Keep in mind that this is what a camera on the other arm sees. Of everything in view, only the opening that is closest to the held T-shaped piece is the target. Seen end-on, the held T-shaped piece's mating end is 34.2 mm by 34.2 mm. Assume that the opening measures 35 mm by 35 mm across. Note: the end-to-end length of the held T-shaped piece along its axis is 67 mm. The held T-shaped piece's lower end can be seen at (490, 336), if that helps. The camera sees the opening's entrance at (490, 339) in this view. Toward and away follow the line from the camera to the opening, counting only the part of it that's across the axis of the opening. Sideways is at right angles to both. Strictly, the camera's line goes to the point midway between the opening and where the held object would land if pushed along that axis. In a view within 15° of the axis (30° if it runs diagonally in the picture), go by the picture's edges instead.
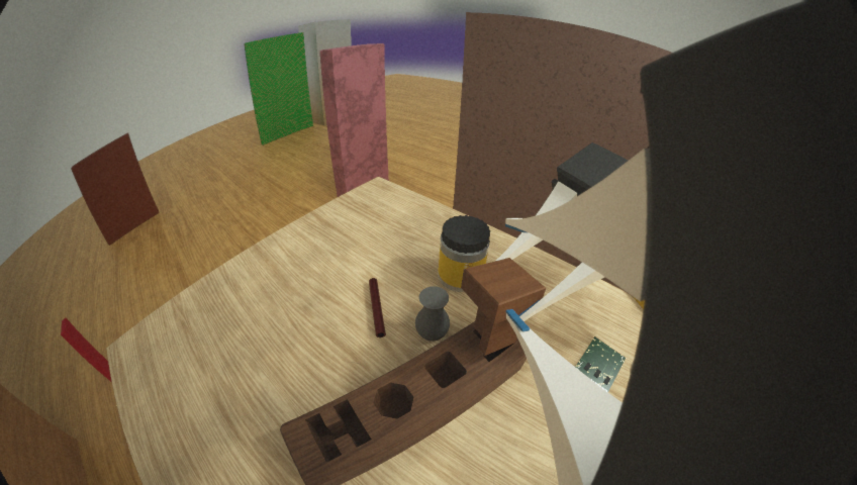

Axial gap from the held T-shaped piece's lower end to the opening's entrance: 7.1 mm
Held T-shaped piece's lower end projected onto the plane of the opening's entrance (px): (488, 340)
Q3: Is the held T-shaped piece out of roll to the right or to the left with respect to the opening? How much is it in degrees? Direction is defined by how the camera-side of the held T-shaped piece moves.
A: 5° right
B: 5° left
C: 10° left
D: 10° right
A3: C
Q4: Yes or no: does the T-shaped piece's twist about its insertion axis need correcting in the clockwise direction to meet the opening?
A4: No
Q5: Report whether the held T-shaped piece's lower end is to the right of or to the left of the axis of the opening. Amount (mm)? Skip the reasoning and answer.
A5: Left, 1.3 mm
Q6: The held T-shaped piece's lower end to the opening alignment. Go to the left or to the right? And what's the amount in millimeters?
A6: Right, 1.3 mm
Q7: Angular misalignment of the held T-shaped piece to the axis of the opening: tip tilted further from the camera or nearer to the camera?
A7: Nearer
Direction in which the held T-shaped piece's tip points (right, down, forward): [-0.05, 0.87, 0.50]
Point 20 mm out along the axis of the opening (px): (494, 327)
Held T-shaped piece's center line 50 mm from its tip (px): (500, 294)
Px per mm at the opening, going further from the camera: 0.9
